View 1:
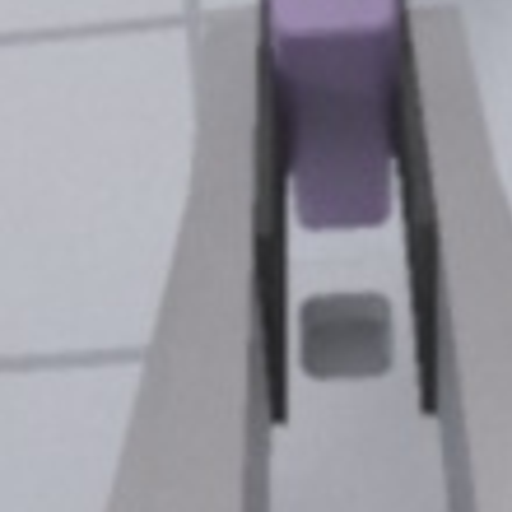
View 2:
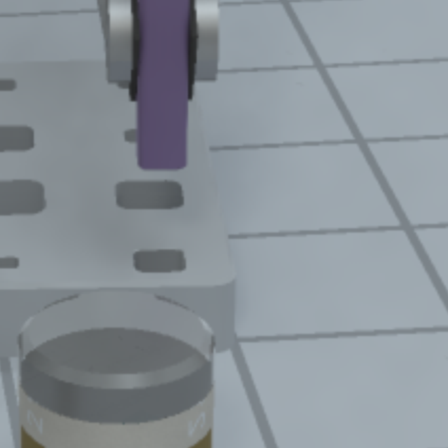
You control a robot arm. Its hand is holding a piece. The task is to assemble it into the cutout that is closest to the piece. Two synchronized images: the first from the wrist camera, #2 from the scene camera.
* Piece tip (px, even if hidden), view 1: (342, 187)
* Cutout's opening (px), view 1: (346, 335)
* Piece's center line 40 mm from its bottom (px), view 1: (334, 22)
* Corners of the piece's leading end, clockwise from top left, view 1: (296, 150), (383, 145), (388, 224), (300, 229)
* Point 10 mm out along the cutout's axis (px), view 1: (344, 312)
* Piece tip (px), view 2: (161, 160)
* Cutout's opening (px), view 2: (159, 260)
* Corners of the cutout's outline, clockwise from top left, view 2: (132, 249), (182, 248), (186, 271), (135, 272)
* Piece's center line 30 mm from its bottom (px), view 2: (162, 36)
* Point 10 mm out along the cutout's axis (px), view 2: (159, 221)
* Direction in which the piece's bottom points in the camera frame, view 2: [0.05, 0.90, 0.43]
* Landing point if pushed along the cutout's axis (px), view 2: (159, 277)
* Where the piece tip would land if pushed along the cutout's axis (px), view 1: (346, 270)

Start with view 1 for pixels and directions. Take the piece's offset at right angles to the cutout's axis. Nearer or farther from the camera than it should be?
farther

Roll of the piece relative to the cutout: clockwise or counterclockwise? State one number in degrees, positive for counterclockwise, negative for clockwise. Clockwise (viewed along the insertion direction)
0

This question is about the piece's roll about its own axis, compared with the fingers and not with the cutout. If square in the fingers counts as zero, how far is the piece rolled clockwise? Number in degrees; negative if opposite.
0
